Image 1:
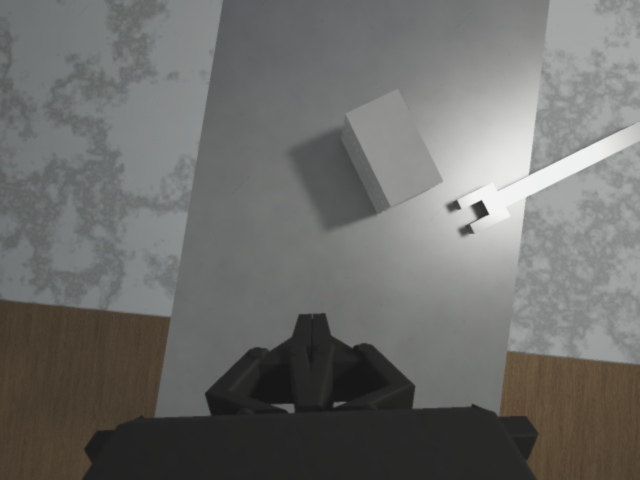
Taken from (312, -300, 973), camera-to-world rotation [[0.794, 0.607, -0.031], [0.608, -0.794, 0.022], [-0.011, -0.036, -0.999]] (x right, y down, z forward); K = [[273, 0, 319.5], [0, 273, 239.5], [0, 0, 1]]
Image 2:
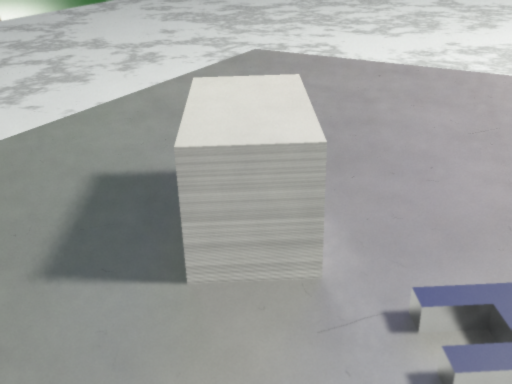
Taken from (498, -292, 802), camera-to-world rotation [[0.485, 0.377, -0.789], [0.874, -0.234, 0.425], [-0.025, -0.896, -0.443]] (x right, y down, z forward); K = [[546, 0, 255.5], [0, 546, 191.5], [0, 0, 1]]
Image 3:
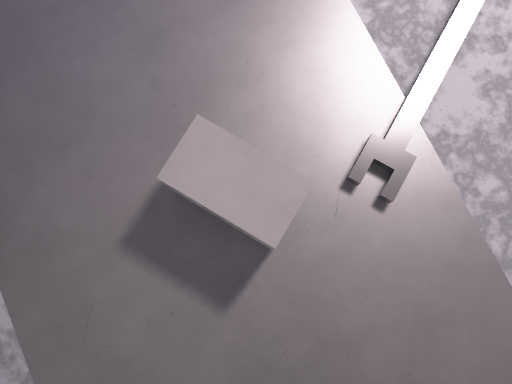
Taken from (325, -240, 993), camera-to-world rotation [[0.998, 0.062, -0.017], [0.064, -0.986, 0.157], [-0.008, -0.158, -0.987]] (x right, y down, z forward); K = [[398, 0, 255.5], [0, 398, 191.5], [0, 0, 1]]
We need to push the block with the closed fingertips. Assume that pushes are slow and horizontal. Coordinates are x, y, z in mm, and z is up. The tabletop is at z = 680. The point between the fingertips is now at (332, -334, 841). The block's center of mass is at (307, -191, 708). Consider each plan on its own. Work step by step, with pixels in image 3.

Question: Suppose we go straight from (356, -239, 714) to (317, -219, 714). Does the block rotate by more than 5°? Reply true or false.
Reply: Center of mass: (237, 186)
Path: (302, 256) to (248, 224)
Looking along the push, its line passes 20 mm left of the center of mass.
Pushing on the left turns it clockwise.
Answer: true

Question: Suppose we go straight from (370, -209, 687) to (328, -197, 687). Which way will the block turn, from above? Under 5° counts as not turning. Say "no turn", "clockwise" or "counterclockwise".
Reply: Center of mass: (237, 186)
Path: (318, 218) to (265, 200)
The line of the push goes through the center of mass.
That leaves almost no lever to turn it.
Answer: no turn
